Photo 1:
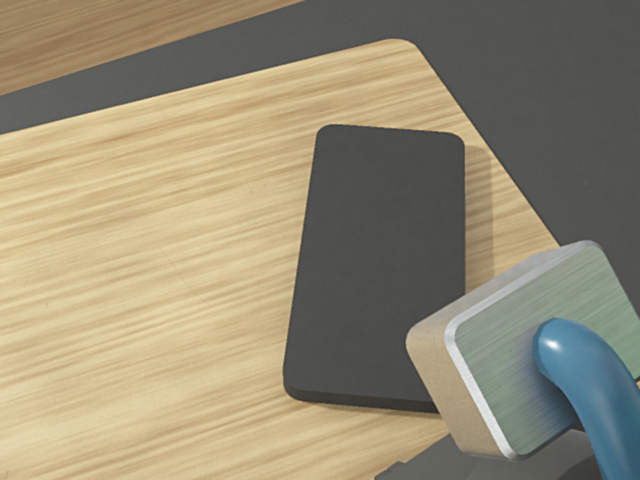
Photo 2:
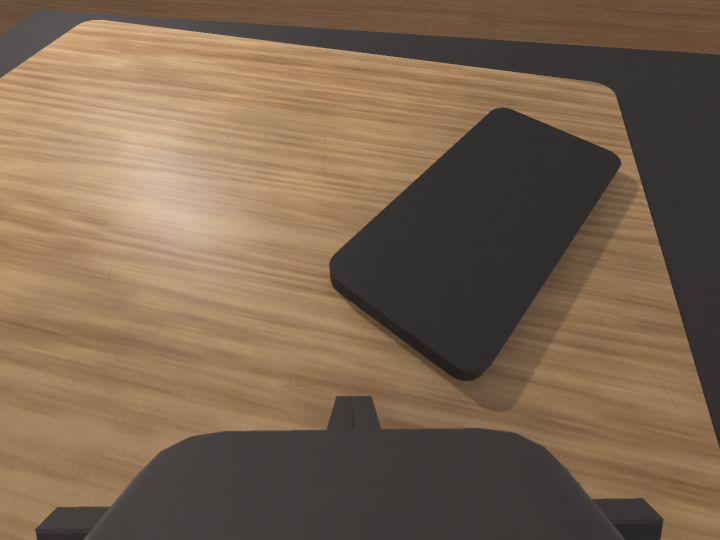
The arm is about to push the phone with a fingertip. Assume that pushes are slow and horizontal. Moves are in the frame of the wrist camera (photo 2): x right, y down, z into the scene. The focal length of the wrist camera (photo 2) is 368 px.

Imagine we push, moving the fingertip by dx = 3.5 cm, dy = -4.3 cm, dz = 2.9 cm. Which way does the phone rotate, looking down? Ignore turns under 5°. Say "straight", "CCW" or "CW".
straight
